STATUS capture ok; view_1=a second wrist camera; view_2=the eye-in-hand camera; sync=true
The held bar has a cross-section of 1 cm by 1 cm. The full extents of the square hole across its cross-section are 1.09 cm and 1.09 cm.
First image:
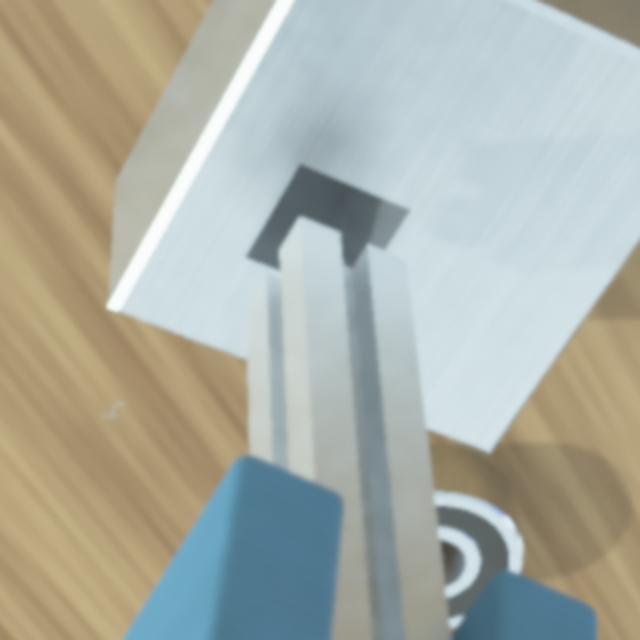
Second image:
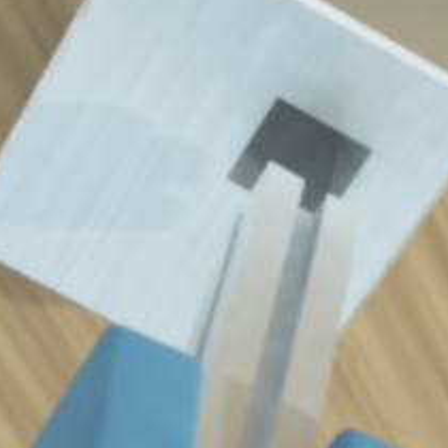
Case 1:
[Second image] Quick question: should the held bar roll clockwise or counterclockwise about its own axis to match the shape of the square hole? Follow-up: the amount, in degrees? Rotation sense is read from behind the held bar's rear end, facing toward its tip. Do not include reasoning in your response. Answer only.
0 degrees
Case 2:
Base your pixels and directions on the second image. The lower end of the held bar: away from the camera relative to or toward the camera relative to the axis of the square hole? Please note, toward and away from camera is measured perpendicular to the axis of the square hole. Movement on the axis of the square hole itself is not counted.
away
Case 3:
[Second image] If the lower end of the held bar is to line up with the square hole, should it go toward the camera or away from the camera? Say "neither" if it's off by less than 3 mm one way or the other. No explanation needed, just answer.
neither
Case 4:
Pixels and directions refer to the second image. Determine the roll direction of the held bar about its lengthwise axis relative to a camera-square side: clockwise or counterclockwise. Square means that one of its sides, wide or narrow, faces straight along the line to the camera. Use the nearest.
clockwise
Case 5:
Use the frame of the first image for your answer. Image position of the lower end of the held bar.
[326, 282]
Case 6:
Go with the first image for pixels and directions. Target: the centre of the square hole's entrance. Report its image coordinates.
[327, 233]
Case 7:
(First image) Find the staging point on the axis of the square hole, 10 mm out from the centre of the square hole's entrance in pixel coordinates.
[332, 300]
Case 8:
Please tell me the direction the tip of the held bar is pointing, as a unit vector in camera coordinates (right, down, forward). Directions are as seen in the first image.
[-0.09, -0.62, 0.78]
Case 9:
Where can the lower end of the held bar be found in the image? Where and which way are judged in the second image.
[290, 225]
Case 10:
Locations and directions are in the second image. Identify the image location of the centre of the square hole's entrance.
[298, 164]
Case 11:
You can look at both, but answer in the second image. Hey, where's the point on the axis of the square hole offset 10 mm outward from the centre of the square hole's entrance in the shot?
[285, 214]
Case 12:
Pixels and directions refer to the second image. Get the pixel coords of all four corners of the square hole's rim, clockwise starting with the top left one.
[277, 96], [374, 150], [319, 230], [225, 178]
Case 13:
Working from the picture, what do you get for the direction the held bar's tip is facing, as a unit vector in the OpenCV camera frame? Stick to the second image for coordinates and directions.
[0.12, -0.52, 0.85]
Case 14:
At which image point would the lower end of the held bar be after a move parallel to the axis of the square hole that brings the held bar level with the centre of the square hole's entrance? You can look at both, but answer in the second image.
[303, 177]
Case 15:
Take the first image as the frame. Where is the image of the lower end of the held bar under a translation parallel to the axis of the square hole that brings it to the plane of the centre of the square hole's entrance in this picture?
[322, 220]
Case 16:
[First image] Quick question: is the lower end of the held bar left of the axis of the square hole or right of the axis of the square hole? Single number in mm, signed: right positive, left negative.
-0.4
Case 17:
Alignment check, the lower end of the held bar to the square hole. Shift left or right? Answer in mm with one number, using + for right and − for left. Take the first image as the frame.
0.4
